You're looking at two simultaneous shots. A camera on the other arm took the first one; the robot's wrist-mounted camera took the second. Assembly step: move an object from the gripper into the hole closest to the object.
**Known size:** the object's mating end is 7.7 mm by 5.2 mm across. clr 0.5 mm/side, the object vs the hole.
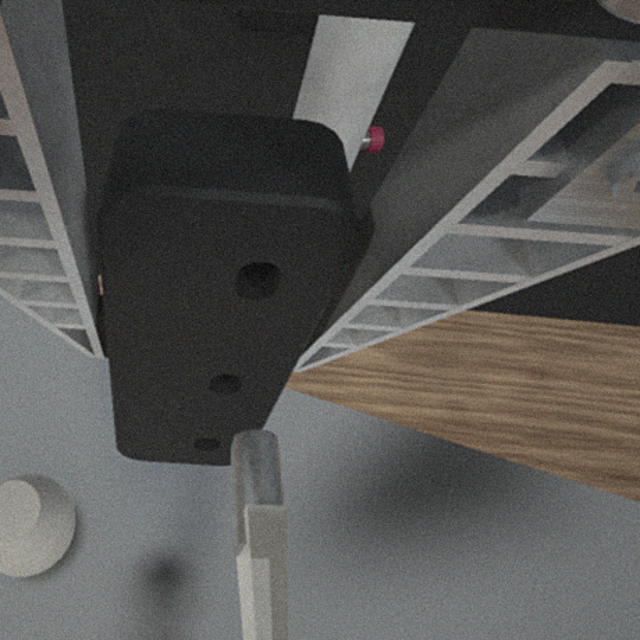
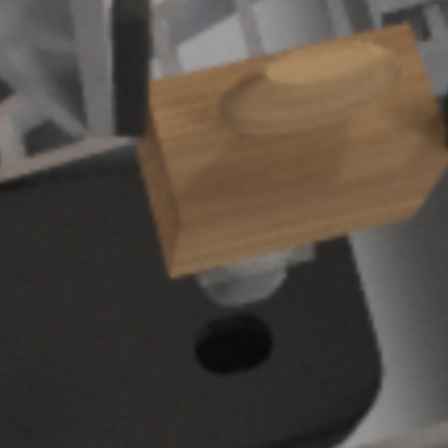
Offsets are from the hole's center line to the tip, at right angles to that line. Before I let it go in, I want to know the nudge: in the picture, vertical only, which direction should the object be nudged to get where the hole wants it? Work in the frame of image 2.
Down
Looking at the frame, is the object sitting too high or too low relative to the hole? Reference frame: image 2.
Too high
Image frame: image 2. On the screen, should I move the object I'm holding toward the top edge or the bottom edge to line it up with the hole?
bottom
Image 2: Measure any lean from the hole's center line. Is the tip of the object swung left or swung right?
It's swung left.
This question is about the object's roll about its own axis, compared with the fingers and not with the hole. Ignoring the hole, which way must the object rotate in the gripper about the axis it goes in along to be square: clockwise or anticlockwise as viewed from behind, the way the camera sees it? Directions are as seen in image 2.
clockwise
